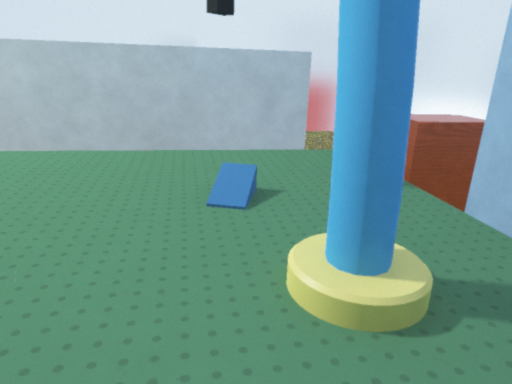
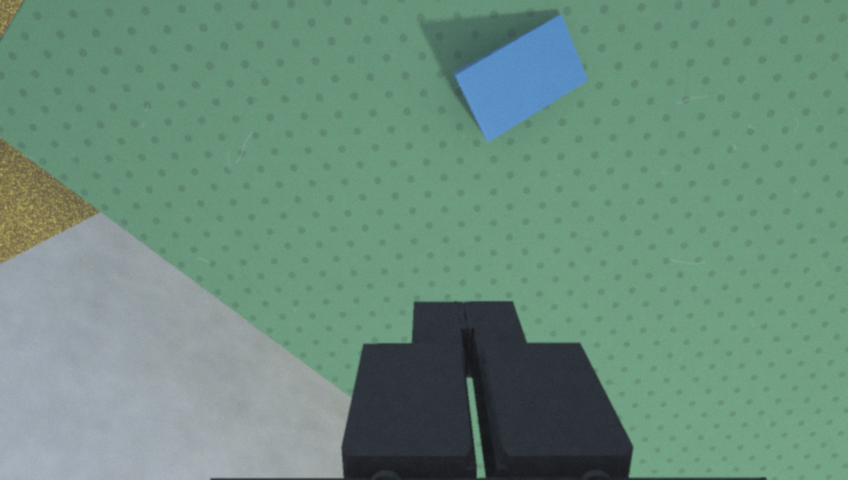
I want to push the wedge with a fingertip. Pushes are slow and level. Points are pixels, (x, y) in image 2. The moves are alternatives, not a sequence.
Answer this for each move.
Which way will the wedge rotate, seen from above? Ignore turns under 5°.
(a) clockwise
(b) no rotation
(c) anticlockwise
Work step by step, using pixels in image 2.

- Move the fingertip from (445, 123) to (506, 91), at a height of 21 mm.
Center of mass: (507, 85)
Looking along the push, its line passes 1 mm right of the center of mass.
That leaves almost no lever to turn it.
Answer: b

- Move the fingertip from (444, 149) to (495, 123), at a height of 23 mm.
Center of mass: (507, 85)
Looking along the push, its line passes 14 mm right of the center of mass.
Pushing on the right turns it counterclockwise.
Answer: c

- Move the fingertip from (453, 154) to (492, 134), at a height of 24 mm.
Center of mass: (507, 85)
Looking along the push, its line passes 18 mm right of the center of mass.
Pushing on the right turns it counterclockwise.
Answer: c

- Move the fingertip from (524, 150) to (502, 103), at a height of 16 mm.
Center of mass: (507, 85)
Looking along the push, its line passes 7 mm left of the center of mass.
Pushing on the left turns it clockwise.
Answer: a

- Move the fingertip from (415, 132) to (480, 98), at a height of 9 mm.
Center of mass: (507, 85)
The line of the push goes through the center of mass.
That leaves almost no lever to turn it.
Answer: b
